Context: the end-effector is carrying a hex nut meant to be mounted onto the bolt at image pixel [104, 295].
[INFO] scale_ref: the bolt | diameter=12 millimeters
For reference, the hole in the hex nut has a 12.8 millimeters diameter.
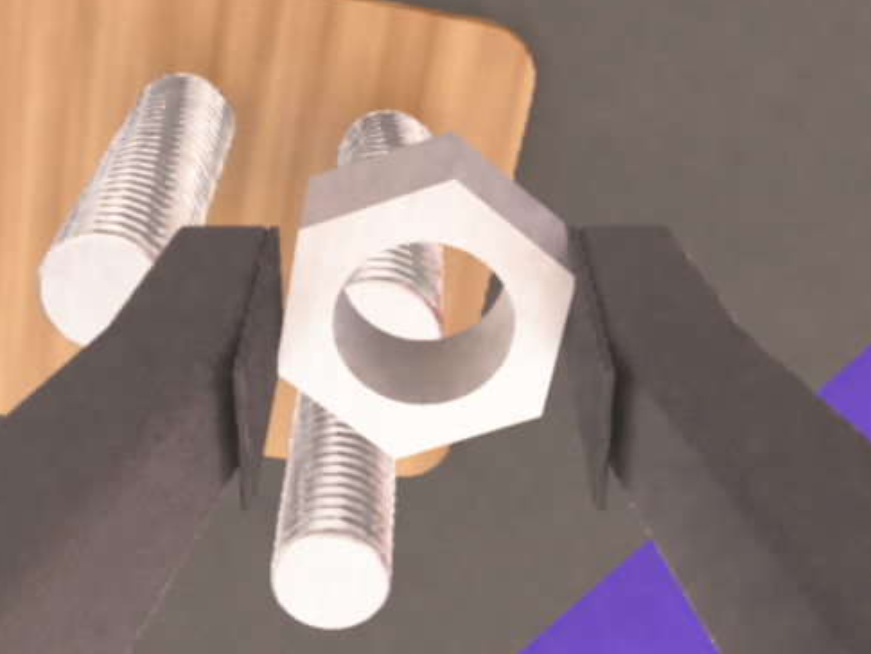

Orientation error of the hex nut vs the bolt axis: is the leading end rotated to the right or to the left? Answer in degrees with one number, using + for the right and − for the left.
0

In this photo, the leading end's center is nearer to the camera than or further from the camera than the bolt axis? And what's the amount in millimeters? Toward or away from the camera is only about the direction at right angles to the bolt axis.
15.5 mm nearer

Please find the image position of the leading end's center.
[423, 265]

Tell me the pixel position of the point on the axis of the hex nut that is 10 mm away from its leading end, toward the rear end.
[423, 324]

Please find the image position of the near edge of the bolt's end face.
[115, 237]

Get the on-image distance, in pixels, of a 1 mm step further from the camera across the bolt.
10.2

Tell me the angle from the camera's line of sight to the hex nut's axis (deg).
25

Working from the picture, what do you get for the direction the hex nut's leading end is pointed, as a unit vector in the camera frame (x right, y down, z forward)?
[0.00, -0.44, 0.90]

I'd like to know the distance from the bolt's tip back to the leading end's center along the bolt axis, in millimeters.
12.0

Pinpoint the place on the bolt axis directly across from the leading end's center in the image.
[73, 362]

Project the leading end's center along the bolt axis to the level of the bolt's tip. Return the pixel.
[423, 205]

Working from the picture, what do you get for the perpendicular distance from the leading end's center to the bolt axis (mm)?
29.0
